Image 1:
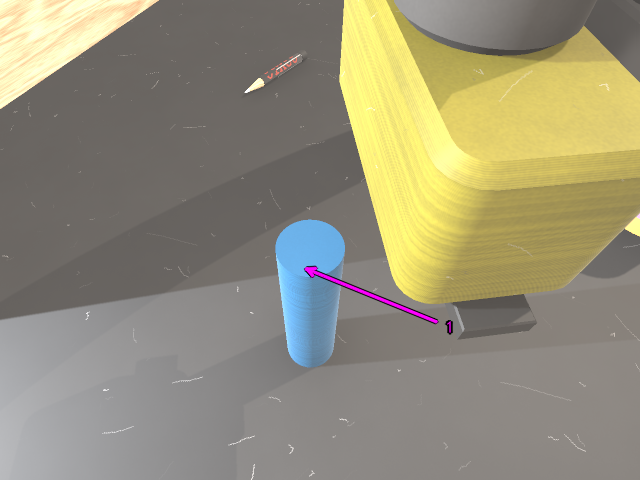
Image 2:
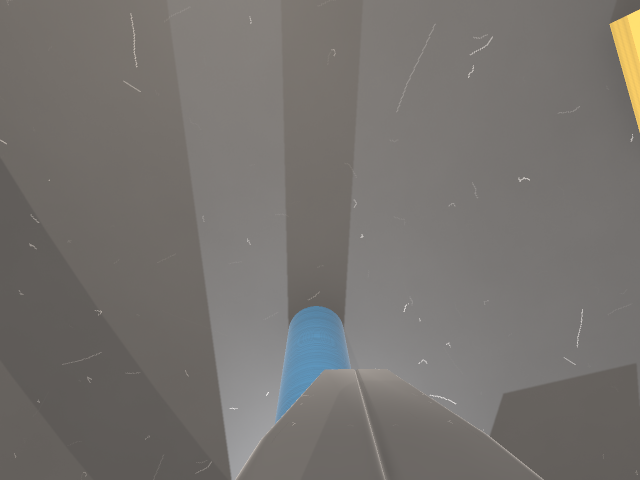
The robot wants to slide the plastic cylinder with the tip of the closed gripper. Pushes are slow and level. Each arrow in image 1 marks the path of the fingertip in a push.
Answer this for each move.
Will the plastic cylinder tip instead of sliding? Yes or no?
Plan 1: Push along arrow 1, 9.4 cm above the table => Yes
